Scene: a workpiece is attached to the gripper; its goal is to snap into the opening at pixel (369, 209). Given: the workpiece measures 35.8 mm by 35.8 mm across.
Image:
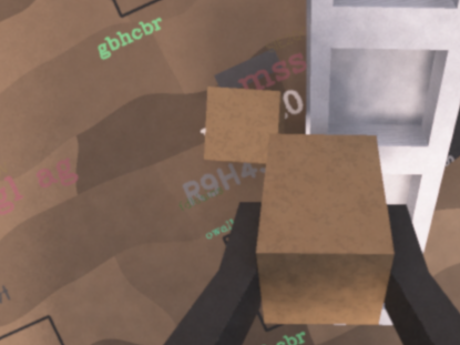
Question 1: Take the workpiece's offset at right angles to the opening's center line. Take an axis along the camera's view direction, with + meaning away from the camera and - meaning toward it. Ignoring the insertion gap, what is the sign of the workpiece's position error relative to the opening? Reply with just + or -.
-

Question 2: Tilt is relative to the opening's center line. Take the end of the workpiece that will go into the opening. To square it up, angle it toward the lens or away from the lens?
Away from the lens

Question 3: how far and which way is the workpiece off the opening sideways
17.5 mm left

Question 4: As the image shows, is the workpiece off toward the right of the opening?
No
